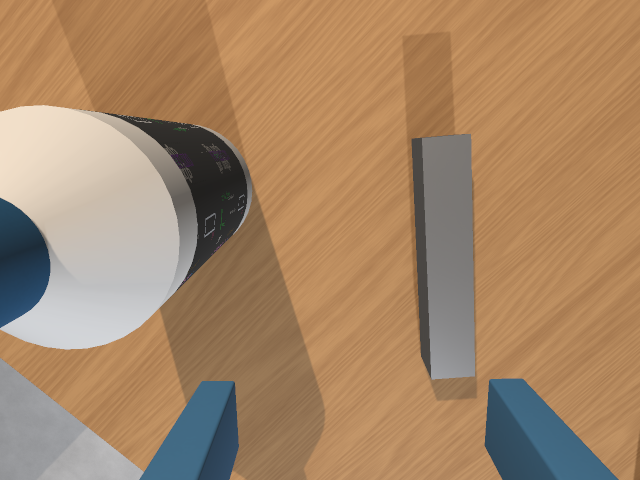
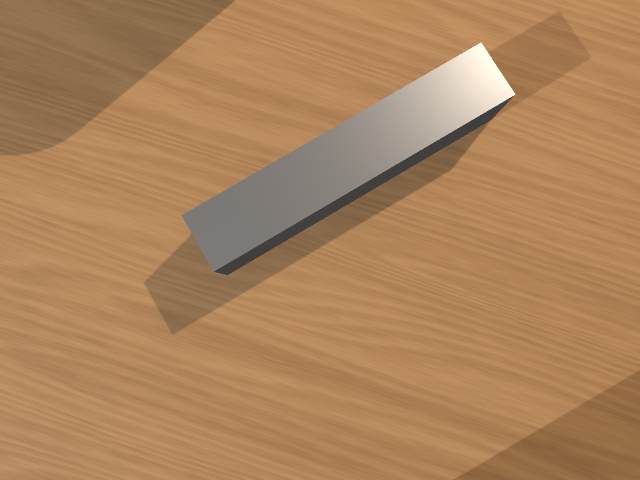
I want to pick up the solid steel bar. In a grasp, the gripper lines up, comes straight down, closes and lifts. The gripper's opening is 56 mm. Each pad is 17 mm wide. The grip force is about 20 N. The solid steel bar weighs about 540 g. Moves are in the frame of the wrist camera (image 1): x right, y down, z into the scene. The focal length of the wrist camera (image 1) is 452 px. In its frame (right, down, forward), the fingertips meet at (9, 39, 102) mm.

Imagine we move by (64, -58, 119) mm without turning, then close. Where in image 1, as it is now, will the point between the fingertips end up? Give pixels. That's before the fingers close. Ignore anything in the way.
(469, 201)

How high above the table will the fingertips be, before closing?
16 mm

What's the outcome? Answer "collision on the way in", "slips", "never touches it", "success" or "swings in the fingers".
success

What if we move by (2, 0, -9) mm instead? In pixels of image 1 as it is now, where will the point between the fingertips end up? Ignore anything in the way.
(376, 430)
